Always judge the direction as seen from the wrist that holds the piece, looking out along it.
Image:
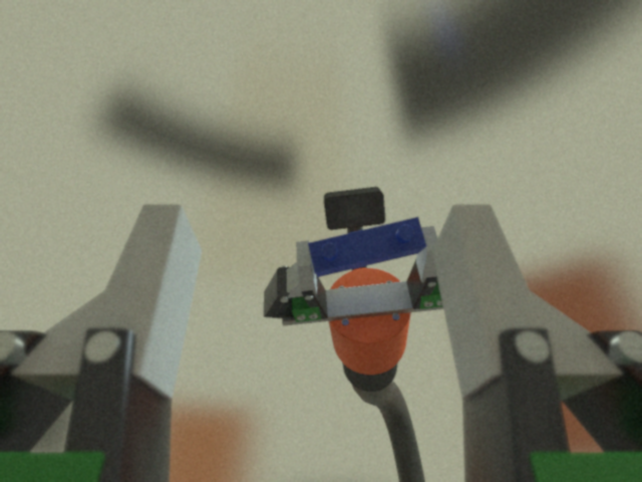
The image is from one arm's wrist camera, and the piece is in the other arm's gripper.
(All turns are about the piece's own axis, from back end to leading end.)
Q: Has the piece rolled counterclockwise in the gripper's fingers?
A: No
